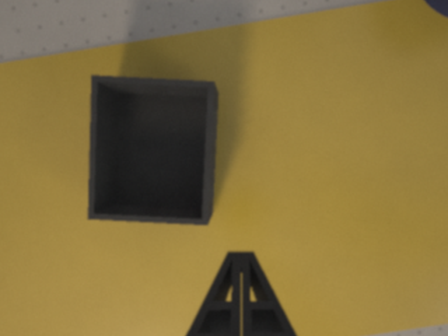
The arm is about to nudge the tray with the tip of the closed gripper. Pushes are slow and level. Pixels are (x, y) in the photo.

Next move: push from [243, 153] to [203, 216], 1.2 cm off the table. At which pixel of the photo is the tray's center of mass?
[159, 151]

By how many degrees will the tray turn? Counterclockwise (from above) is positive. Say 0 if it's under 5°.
-15
